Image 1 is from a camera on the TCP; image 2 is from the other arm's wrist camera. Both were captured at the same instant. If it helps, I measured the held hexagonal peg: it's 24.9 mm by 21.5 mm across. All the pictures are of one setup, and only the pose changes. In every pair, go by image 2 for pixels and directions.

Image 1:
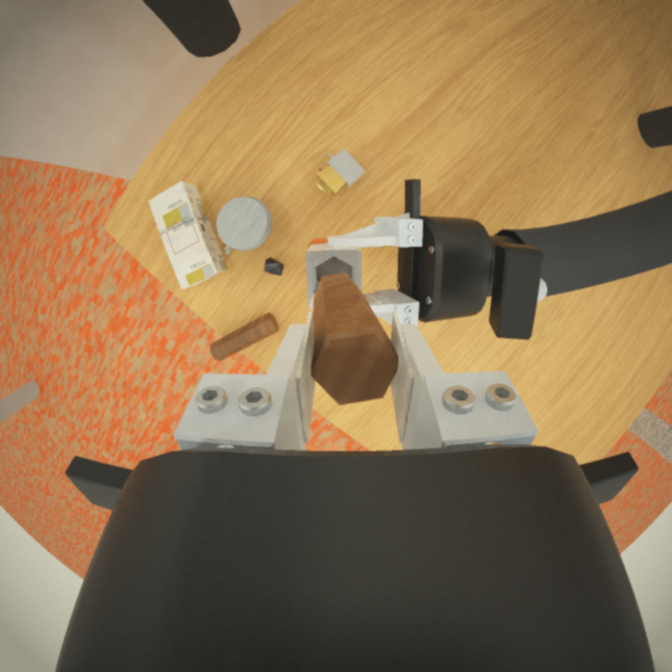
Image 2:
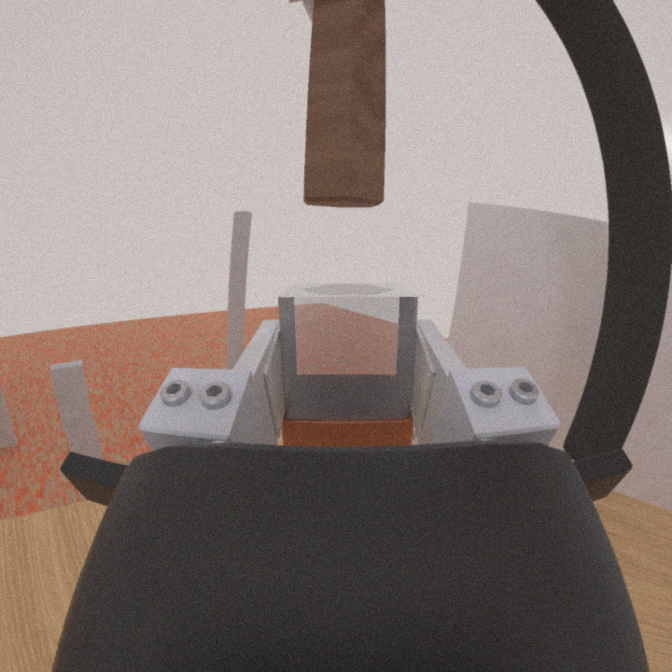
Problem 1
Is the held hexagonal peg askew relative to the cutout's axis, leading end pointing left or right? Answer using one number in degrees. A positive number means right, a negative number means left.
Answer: -2
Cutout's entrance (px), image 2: [347, 288]
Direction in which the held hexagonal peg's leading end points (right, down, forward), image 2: [-0.03, 0.95, 0.32]

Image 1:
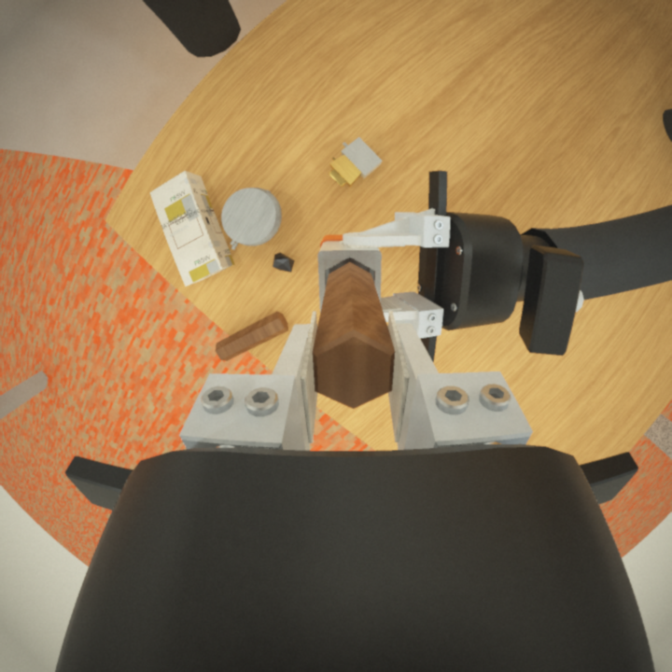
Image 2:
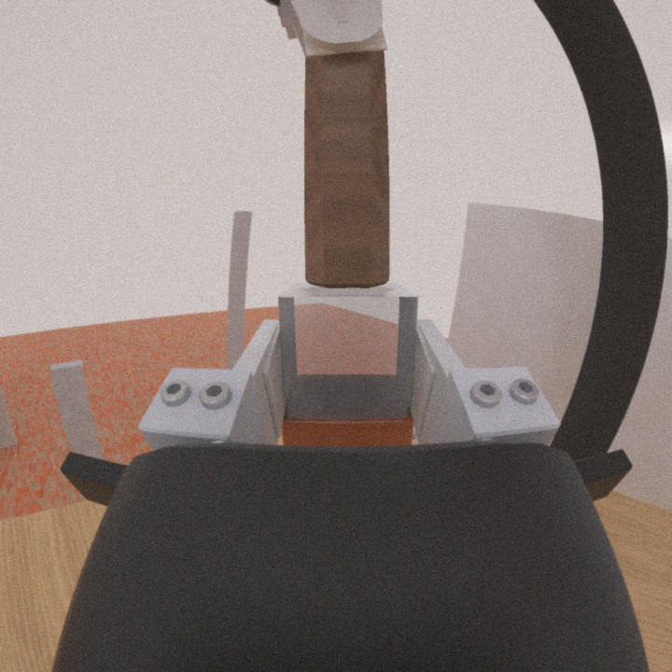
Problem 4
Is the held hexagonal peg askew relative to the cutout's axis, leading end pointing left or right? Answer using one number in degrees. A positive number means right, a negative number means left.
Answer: 0
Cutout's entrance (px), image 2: [347, 288]
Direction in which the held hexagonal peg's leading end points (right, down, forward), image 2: [0.01, 0.96, 0.27]

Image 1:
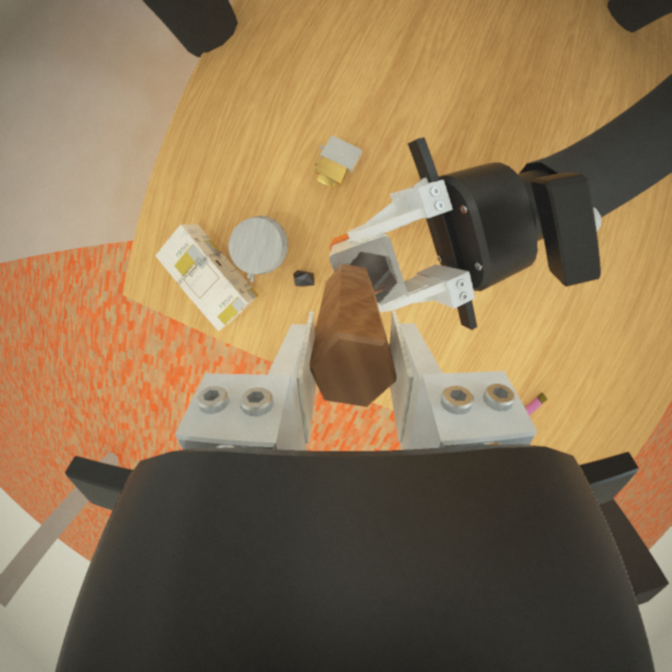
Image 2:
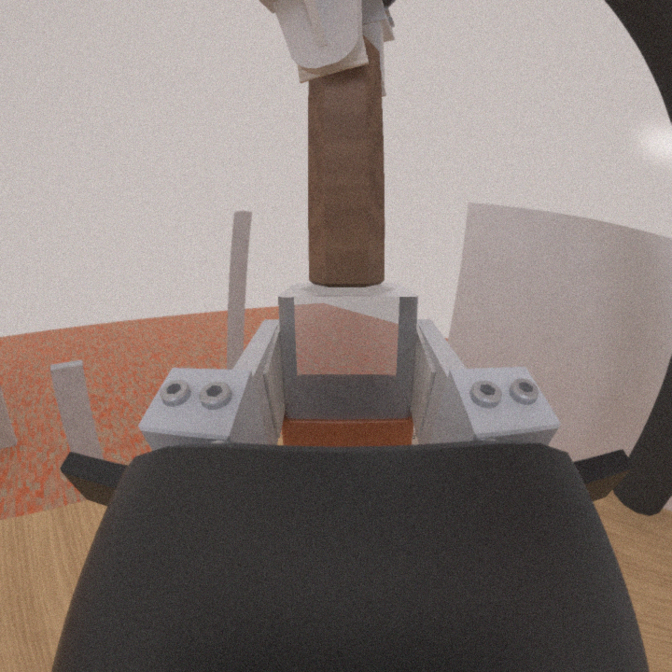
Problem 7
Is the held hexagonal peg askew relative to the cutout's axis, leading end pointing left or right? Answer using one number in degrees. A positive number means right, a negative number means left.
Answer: 0
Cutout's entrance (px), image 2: [347, 288]
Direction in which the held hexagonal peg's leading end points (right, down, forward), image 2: [0.01, 0.96, 0.27]

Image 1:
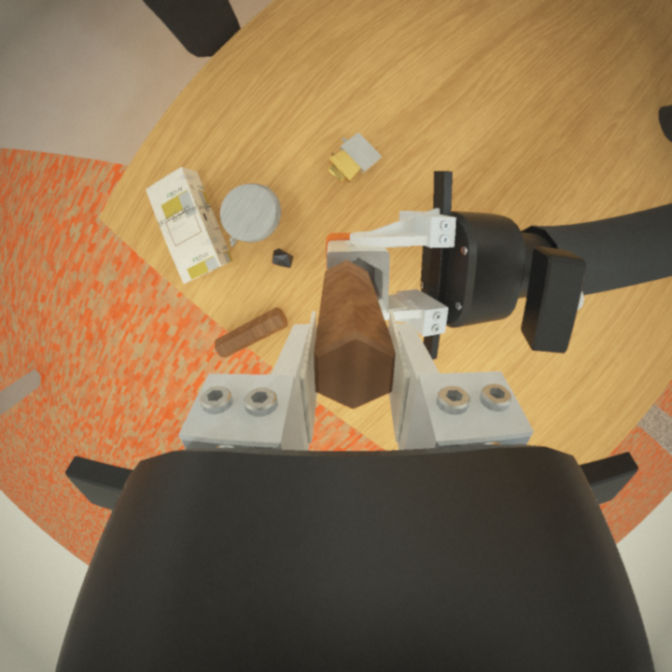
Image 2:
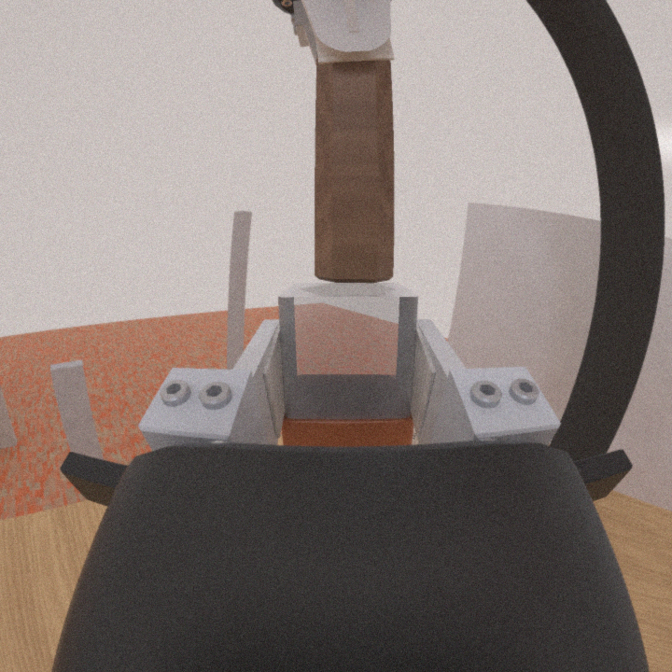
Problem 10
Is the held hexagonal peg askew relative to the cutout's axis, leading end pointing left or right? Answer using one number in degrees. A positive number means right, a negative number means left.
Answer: -1
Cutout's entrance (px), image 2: [347, 288]
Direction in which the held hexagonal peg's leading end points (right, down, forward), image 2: [0.00, 0.96, 0.27]

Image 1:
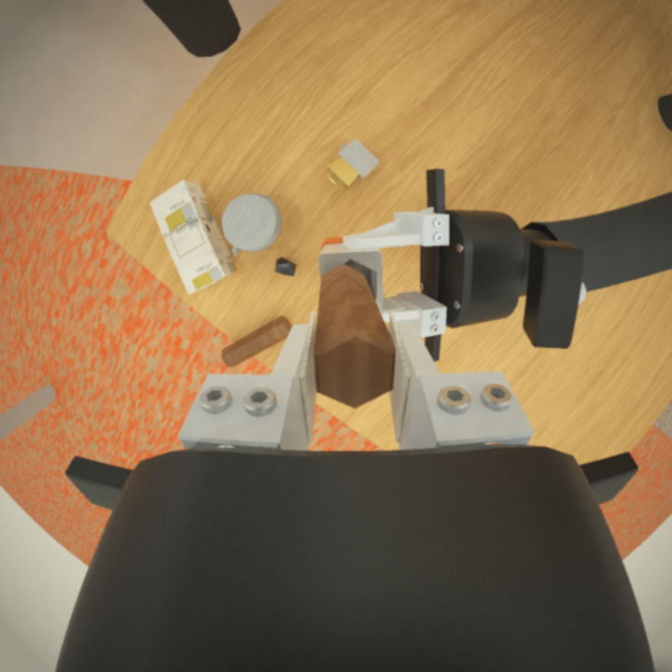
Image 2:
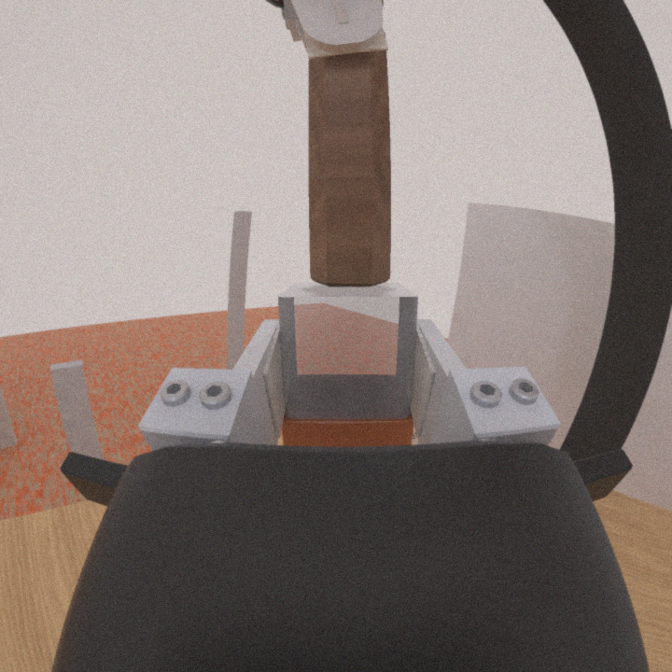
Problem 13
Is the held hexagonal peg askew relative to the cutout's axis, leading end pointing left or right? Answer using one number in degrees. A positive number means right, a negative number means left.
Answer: 0
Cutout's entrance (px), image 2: [347, 288]
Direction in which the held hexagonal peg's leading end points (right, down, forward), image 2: [0.01, 0.95, 0.32]

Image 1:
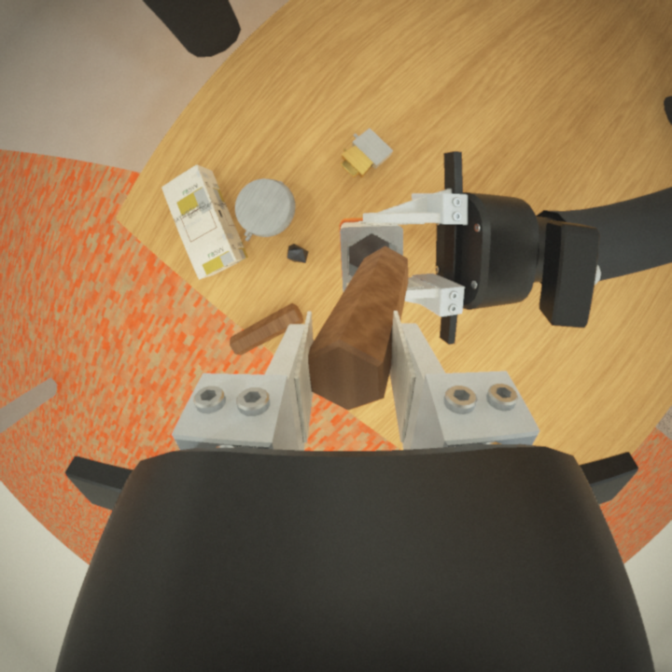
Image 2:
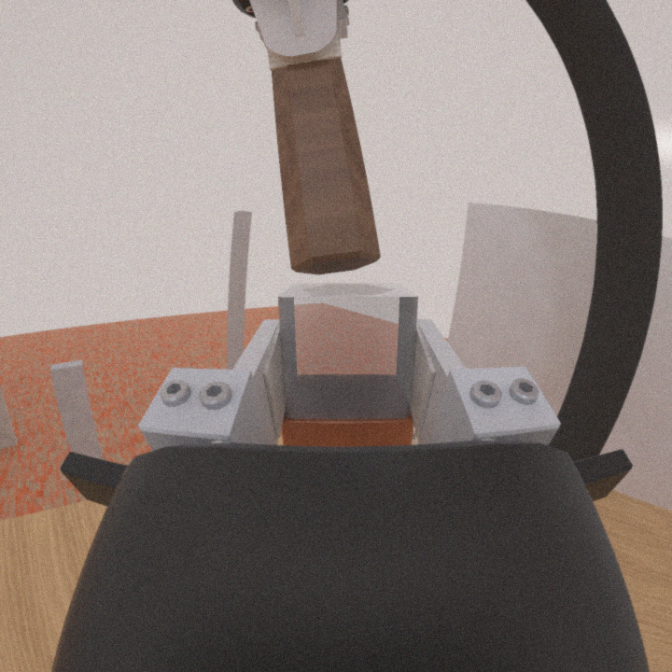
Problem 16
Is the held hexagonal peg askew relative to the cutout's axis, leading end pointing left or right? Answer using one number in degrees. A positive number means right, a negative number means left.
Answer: +8
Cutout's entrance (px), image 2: [347, 288]
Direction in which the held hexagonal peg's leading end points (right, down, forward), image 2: [0.14, 0.99, 0.03]
